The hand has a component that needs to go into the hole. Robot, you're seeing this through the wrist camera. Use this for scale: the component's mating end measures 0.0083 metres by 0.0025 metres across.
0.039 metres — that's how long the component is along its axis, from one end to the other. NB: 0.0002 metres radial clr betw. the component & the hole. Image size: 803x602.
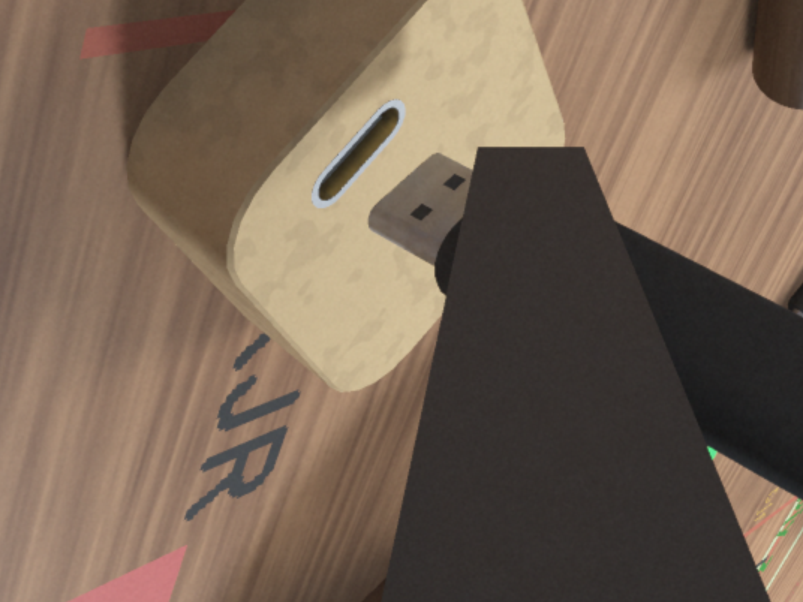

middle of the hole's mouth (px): (358, 153)
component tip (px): (403, 190)
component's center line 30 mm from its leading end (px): (766, 386)
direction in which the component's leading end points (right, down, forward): [-0.77, -0.44, 0.46]
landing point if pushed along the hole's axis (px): (356, 155)
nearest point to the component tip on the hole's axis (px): (405, 188)
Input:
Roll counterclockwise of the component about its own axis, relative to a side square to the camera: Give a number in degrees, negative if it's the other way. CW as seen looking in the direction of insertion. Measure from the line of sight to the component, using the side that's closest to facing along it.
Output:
-35
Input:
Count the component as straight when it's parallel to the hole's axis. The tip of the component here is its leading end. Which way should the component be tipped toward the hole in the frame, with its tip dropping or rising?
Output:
rising
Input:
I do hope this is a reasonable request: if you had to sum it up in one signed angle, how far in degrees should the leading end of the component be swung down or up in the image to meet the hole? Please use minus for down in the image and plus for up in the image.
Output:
+7°
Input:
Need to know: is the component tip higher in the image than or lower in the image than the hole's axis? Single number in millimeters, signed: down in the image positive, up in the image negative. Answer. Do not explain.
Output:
0.2
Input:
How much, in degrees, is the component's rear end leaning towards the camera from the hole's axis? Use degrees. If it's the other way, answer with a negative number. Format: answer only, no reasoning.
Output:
3
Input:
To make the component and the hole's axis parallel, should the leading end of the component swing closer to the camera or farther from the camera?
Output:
closer
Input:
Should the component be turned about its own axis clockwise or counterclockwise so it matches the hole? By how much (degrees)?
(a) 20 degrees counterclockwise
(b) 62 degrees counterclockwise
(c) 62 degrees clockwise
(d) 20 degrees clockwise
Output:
a
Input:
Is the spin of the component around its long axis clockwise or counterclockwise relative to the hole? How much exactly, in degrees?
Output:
clockwise, 20 degrees
